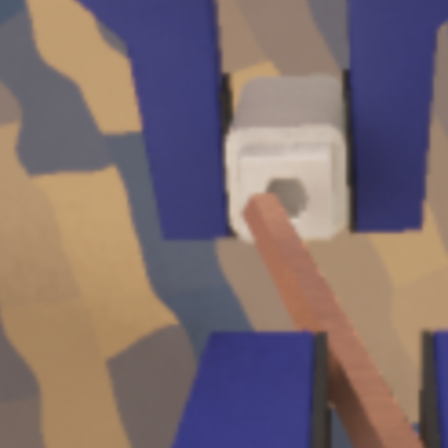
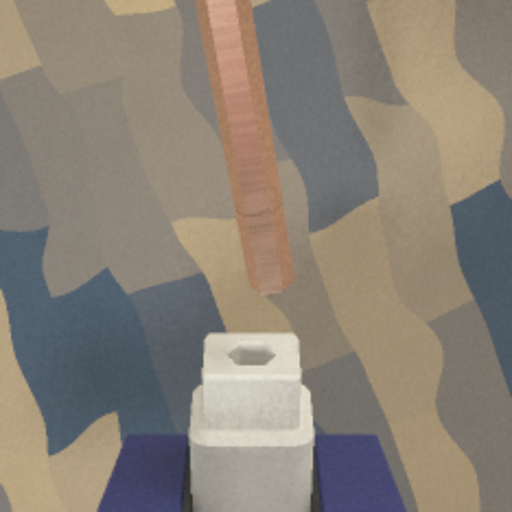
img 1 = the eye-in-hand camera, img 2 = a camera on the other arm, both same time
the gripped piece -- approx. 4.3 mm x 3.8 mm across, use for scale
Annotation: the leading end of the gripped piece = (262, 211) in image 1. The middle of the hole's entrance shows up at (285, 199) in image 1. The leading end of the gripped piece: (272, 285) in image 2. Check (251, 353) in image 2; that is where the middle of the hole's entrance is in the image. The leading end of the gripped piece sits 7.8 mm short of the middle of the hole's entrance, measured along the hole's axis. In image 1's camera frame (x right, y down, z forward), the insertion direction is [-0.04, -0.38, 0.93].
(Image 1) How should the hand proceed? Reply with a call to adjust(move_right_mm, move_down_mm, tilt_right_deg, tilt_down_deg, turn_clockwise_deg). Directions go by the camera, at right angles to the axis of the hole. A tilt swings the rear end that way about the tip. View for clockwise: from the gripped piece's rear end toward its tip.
adjust(2.0, 0.8, -10, 0, -1)
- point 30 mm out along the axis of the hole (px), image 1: (276, 287)
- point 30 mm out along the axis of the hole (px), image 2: (251, 30)
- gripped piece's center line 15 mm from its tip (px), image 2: (244, 126)
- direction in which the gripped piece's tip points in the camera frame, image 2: [0.17, 0.79, 0.59]
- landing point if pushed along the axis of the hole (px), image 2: (271, 357)
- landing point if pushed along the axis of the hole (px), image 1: (265, 192)

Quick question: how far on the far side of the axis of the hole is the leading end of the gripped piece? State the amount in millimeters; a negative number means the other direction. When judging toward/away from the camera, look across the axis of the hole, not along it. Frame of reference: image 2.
-1
